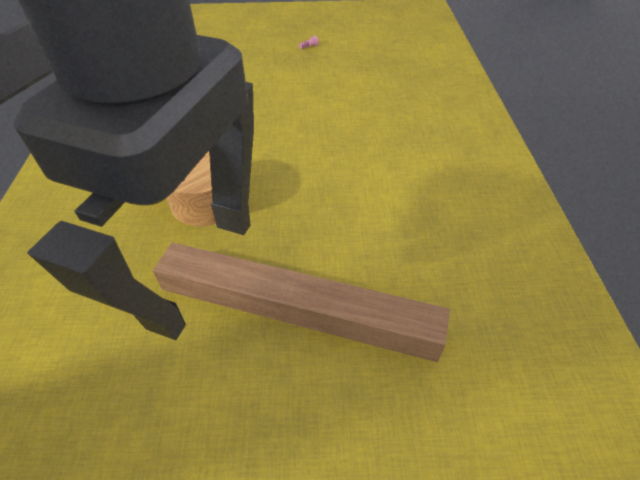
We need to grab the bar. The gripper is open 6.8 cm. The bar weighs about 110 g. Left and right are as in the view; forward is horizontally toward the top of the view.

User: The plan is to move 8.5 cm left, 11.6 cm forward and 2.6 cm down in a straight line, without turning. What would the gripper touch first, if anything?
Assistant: Nothing
